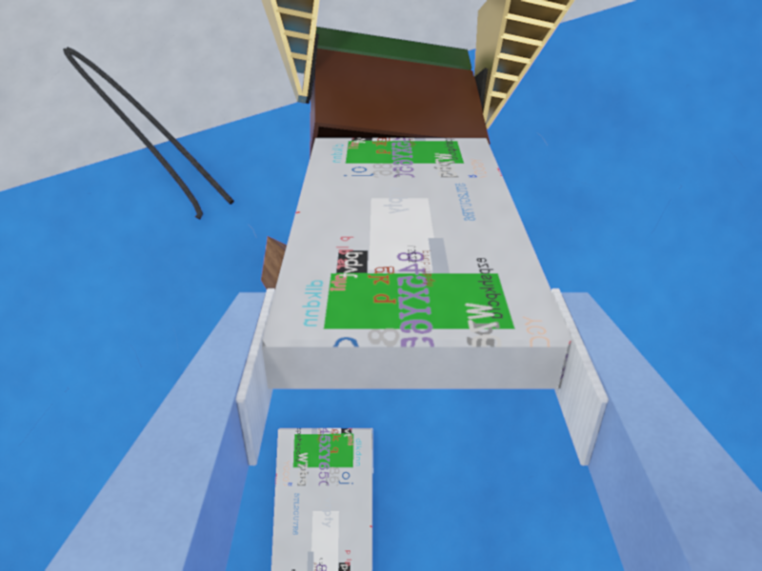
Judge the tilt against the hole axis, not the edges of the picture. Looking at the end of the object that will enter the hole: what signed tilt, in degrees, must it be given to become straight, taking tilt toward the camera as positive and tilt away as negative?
22°

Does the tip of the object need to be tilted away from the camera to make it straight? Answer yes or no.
no

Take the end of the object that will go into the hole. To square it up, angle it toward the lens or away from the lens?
Toward the lens

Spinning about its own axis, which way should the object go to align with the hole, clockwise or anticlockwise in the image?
It should go clockwise.

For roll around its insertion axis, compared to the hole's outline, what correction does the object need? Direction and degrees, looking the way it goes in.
Clockwise 11°

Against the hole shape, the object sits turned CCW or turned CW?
CCW

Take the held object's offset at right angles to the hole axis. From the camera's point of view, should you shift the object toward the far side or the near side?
The far side

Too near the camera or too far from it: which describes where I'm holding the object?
Too near the camera.
